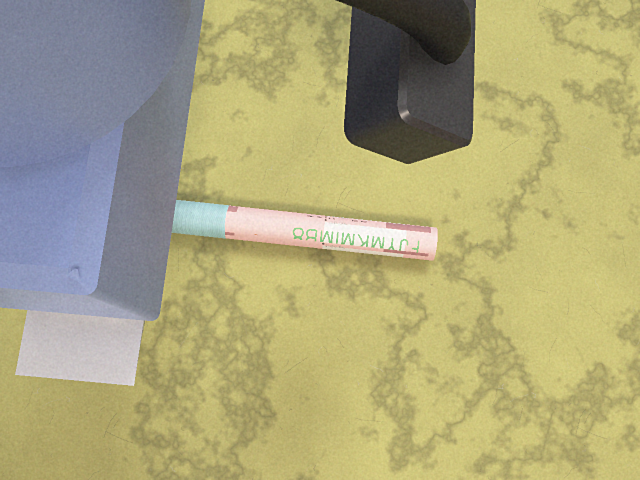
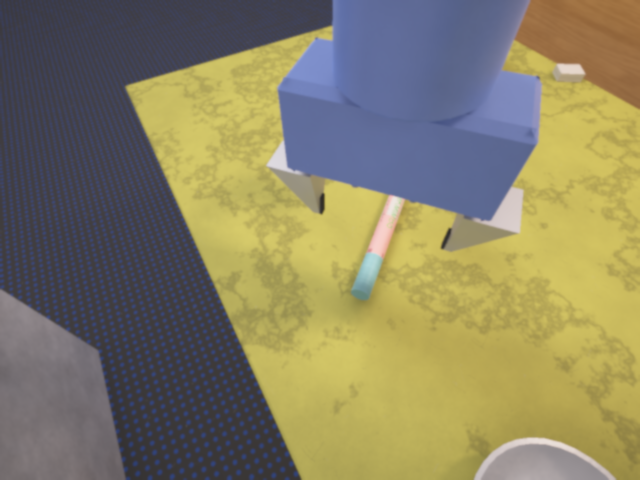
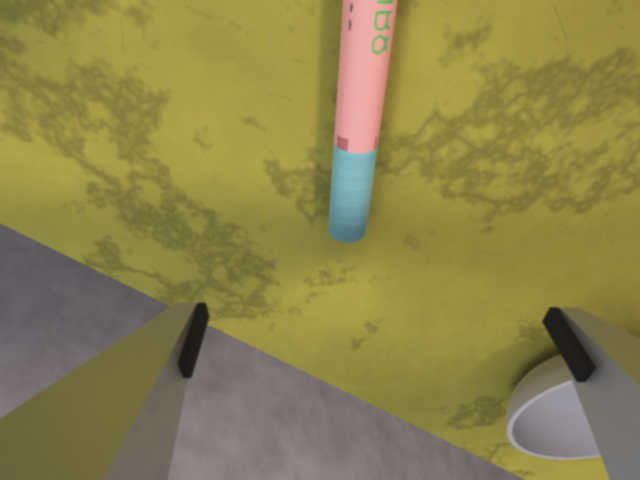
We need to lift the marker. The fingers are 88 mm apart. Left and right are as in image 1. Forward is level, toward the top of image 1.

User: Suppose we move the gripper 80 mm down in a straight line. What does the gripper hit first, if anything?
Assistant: The table
